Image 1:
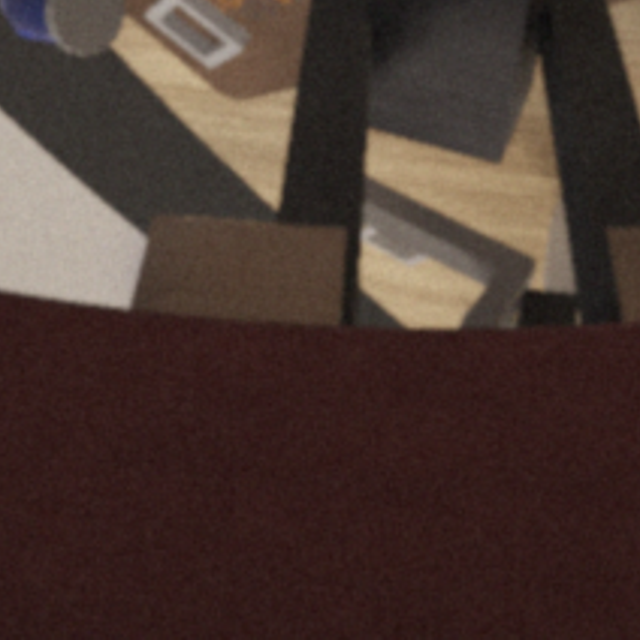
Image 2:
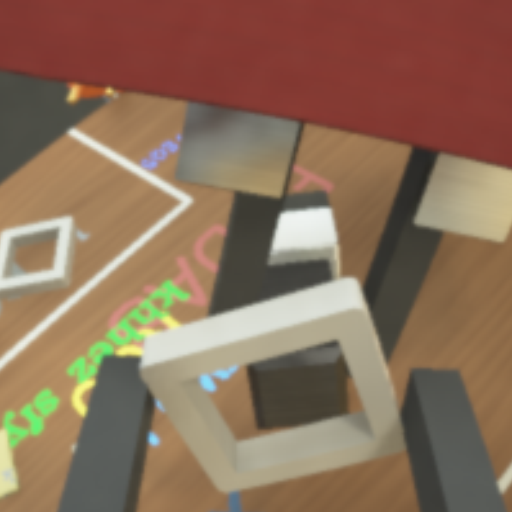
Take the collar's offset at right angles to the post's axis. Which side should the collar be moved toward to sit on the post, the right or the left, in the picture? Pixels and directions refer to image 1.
right
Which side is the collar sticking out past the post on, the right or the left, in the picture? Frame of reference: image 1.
left
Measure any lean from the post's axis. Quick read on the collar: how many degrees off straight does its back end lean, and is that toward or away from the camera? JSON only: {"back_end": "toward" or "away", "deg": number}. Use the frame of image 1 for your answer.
{"back_end": "away", "deg": 8}
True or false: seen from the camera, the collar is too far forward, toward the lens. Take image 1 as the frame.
True
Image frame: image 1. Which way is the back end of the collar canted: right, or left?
It's canted right.
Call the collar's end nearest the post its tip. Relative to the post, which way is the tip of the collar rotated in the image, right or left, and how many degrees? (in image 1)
Left, 2 degrees
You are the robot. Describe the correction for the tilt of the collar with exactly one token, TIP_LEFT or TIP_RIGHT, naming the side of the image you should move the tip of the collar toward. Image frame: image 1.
TIP_RIGHT
